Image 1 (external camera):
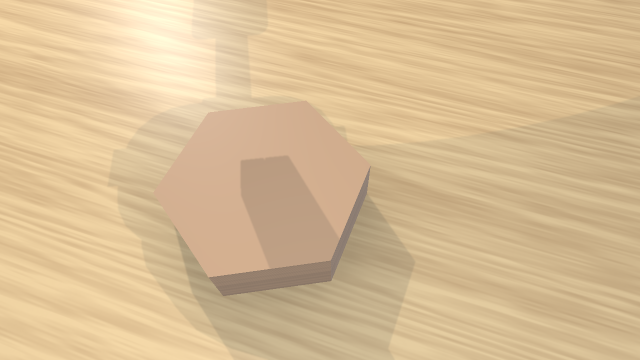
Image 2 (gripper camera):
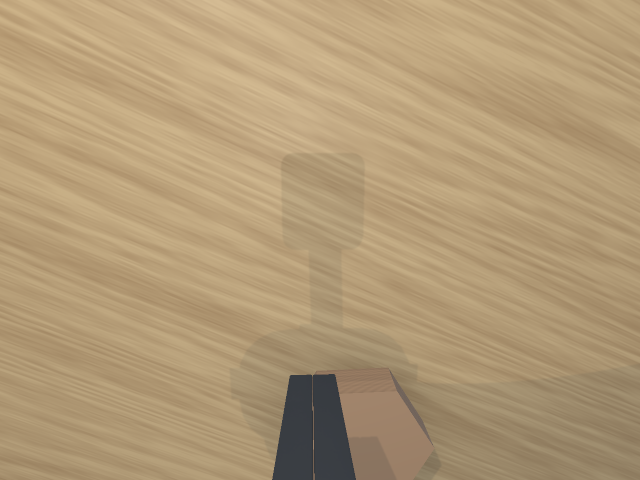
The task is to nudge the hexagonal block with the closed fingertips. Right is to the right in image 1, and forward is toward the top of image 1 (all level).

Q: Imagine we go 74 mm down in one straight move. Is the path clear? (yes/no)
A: no
